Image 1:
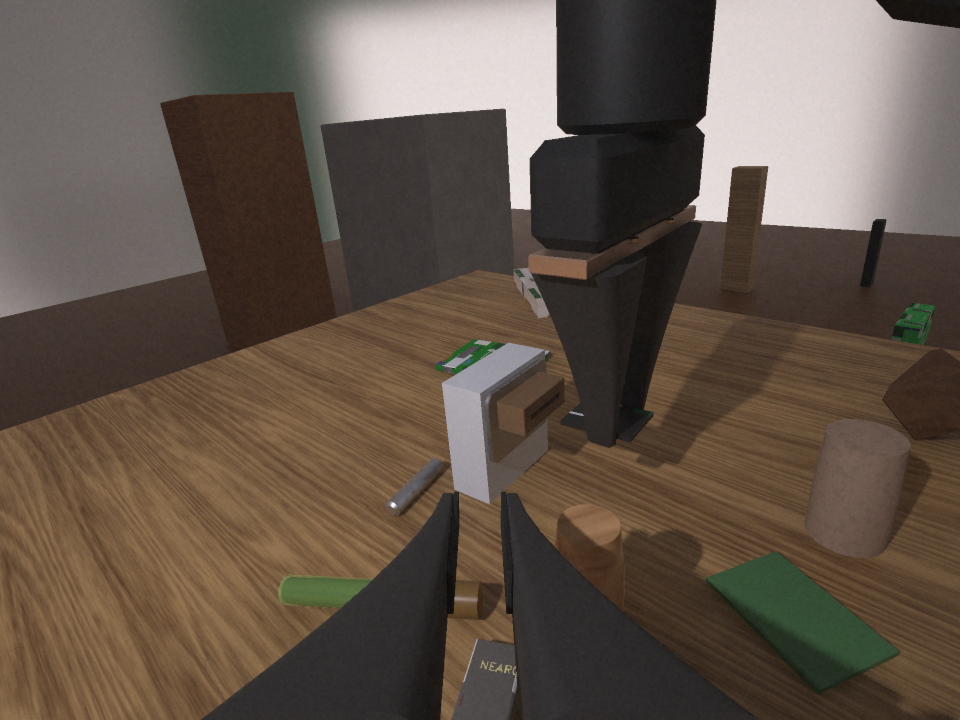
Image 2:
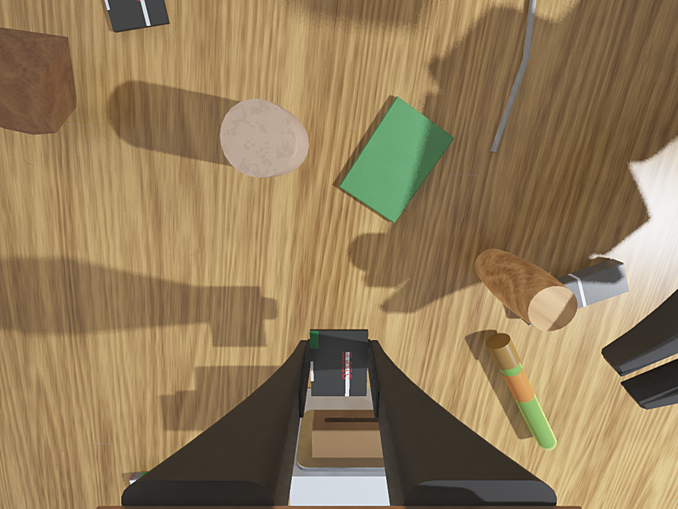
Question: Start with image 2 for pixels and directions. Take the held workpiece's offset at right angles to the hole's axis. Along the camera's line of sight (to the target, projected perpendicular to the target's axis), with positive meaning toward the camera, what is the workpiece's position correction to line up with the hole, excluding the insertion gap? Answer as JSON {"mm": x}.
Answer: {"mm": 2.4}
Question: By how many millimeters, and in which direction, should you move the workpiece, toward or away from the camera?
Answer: 2.4 mm toward the camera
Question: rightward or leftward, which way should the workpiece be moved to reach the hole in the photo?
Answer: rightward
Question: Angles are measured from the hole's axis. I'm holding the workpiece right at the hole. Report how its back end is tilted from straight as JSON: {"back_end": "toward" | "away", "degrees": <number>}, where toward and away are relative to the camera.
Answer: {"back_end": "toward", "degrees": 2}
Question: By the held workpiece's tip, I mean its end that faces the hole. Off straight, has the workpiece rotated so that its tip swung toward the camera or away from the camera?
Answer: Away from the camera
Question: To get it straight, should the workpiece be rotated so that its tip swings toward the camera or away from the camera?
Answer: Toward the camera
